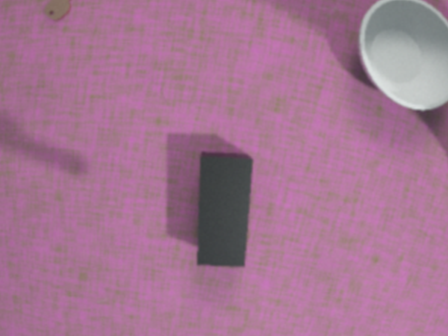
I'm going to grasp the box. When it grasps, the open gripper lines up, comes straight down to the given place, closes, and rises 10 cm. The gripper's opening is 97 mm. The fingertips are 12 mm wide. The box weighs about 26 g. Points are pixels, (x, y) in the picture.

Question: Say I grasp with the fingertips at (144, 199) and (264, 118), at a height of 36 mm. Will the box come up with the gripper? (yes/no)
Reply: no
